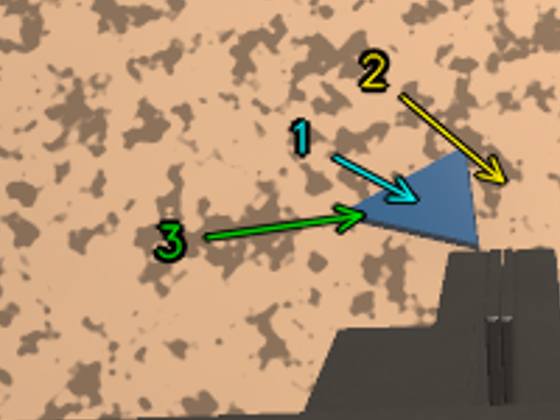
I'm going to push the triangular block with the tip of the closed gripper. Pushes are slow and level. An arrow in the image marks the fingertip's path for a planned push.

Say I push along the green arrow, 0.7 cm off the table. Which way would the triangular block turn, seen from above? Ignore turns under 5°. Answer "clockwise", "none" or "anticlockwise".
none
